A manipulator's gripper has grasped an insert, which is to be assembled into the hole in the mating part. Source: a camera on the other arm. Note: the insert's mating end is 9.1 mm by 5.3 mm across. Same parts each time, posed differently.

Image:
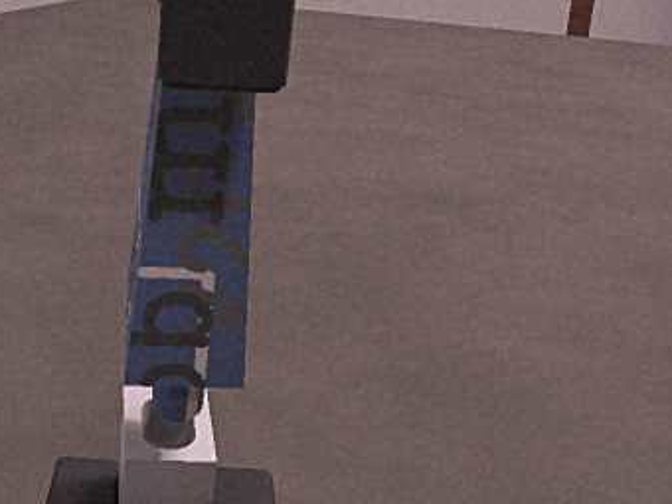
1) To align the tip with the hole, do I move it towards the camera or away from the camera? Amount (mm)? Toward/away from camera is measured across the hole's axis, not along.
Away, 2.0 mm

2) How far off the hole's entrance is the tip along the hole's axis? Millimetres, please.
5.4 mm

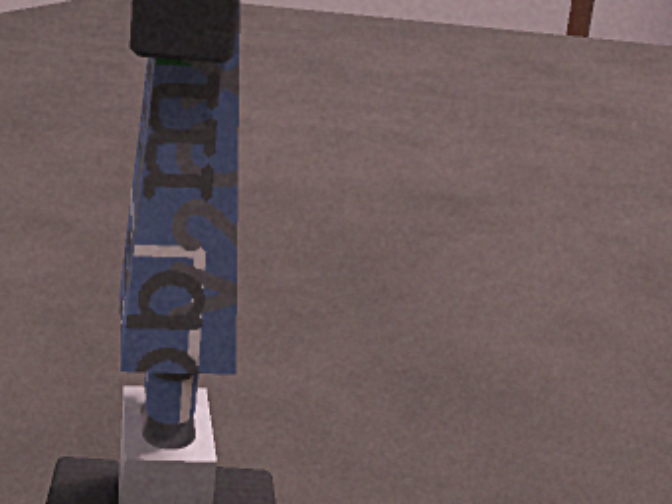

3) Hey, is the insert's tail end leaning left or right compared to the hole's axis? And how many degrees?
Left, 0.4°

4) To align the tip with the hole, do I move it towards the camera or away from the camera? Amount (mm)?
Towards, 0.1 mm

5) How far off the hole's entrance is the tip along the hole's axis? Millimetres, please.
2.8 mm

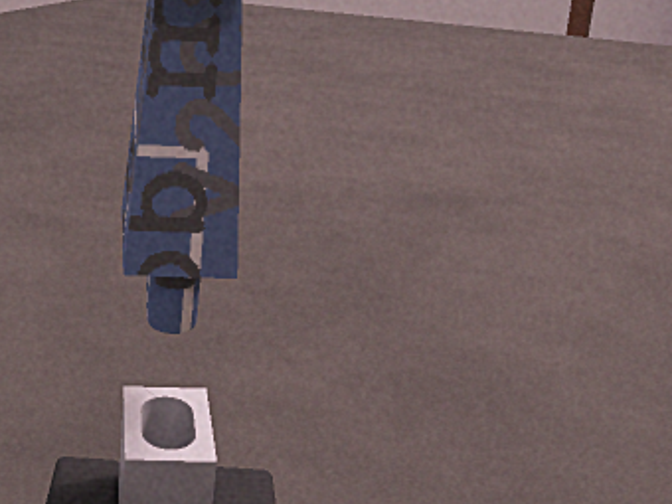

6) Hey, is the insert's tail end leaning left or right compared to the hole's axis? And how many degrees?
0.0°

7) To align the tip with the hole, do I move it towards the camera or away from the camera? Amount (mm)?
Towards, 4.5 mm

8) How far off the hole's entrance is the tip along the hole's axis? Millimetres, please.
10.8 mm

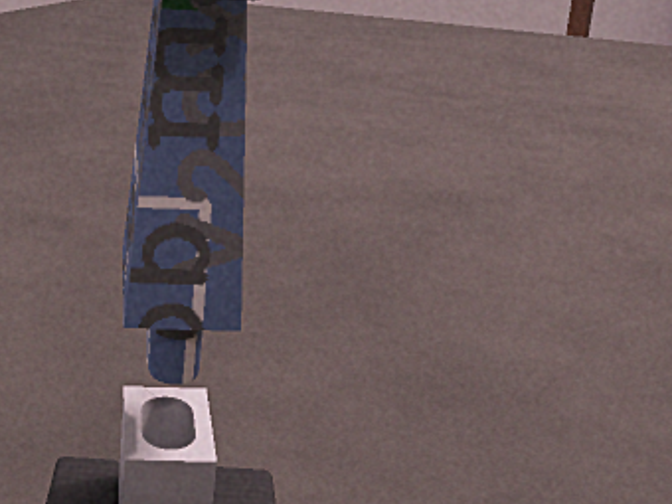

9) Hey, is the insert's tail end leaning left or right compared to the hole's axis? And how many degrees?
0.0°

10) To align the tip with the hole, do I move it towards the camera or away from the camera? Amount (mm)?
0.0 mm

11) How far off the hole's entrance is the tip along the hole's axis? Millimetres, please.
7.6 mm
